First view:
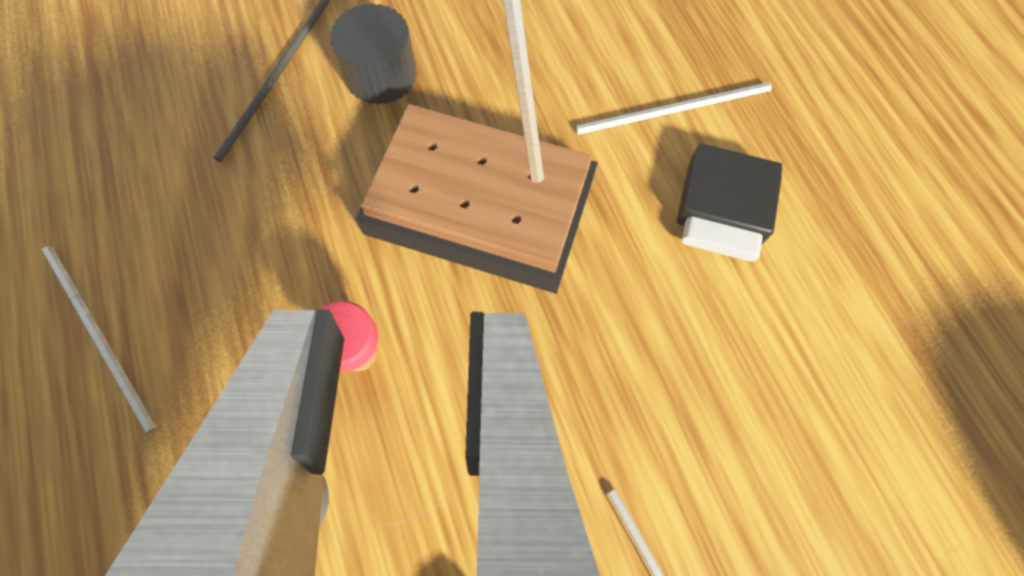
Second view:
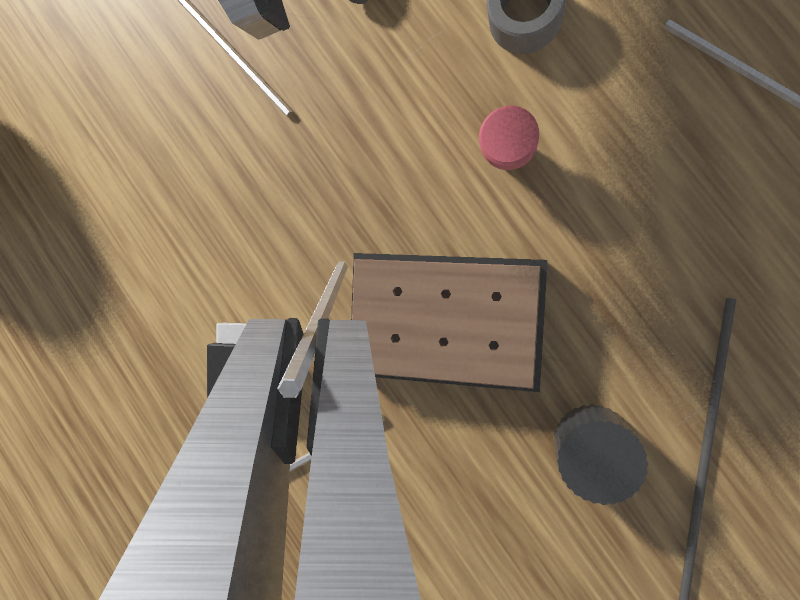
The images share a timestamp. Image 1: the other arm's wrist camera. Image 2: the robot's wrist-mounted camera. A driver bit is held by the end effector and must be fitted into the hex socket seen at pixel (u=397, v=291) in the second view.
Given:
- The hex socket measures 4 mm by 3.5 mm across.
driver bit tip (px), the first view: (537, 178)
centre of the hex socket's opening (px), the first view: (516, 219)
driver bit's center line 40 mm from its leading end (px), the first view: (516, 37)
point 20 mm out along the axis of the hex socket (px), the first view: (518, 189)
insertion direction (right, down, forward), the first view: [-0.01, 0.35, 0.94]
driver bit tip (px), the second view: (341, 266)
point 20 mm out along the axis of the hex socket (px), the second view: (383, 293)
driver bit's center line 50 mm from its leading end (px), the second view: (319, 319)
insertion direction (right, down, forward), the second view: [0.23, -0.04, 0.97]
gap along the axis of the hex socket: 43 mm
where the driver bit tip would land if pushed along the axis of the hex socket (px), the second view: (379, 268)
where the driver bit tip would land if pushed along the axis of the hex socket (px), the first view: (529, 246)

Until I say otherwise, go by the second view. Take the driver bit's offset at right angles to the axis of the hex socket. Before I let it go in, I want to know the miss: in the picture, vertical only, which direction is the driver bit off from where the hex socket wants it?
Up

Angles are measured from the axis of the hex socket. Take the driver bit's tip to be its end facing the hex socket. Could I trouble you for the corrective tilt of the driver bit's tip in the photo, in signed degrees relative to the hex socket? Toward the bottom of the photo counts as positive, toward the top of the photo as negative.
+13.9°

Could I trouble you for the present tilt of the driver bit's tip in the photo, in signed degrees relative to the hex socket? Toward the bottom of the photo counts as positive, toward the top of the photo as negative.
-13.9°

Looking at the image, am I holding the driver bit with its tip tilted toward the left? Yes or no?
Yes

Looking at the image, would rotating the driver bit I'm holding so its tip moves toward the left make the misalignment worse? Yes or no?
Yes

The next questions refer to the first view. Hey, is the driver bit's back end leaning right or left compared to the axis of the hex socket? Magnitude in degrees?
left, 10.6°
